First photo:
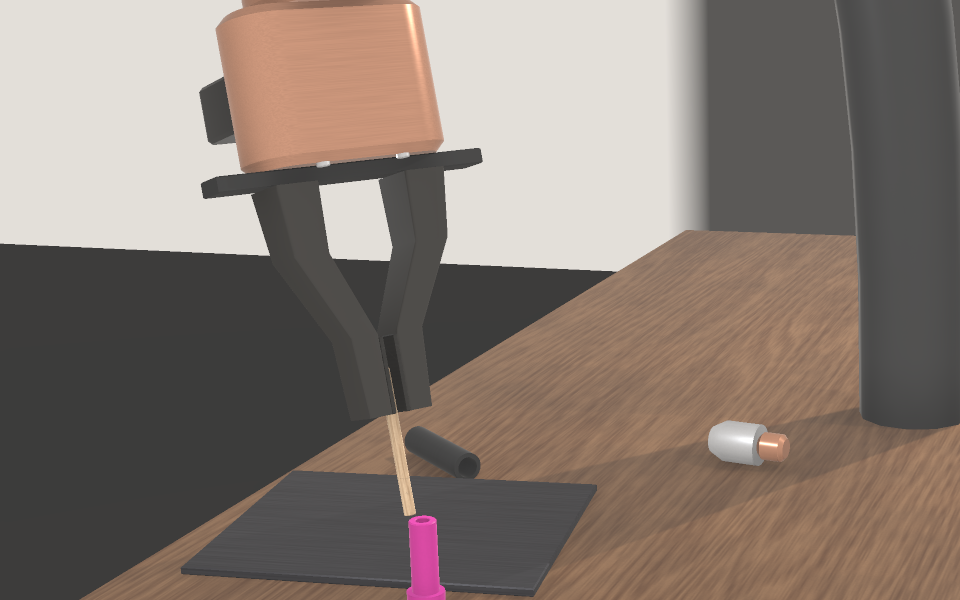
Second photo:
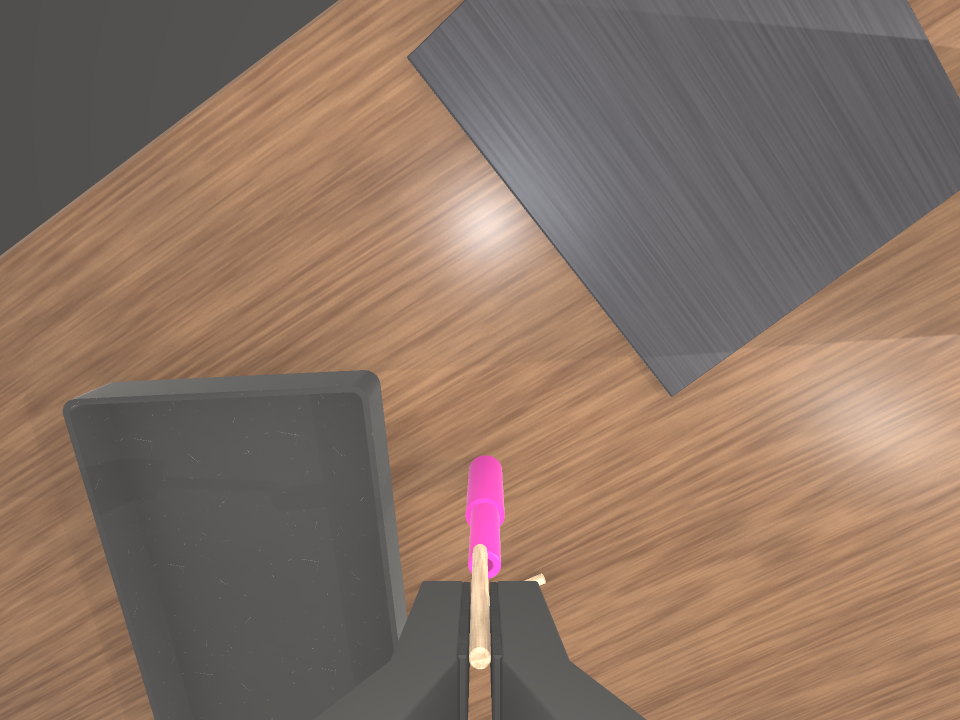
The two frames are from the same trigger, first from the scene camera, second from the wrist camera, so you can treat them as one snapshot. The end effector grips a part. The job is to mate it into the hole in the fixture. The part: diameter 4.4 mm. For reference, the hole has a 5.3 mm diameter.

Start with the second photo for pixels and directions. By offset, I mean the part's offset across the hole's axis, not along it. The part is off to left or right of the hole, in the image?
Left

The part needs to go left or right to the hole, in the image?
Right

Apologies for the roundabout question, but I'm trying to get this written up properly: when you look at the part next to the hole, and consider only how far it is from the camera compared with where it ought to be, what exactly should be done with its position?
Move it farther from the camera

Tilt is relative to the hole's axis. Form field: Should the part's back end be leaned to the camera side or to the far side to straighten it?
The back end should be leaned 16° to the far side.

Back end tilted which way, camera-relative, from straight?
Toward the camera.

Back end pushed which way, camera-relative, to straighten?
Away from the camera.
